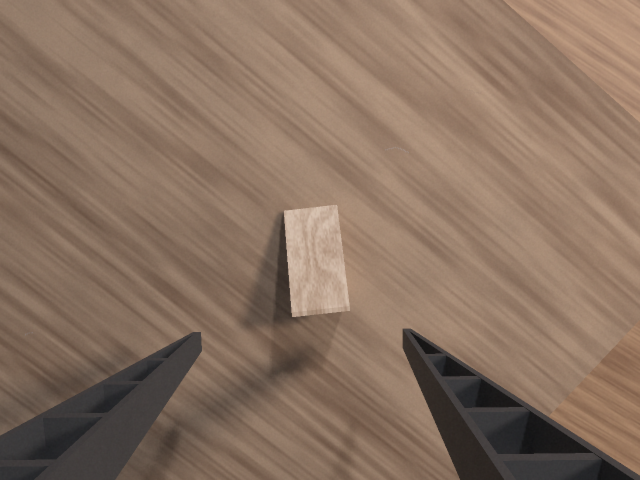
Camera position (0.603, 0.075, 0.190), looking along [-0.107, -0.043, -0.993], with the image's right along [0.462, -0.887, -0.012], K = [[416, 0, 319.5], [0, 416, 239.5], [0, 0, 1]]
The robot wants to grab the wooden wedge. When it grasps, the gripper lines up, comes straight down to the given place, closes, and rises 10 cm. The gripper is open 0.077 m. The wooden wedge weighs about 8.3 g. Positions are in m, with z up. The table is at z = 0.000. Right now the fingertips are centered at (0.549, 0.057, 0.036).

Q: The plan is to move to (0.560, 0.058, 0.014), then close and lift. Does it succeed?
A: Yes
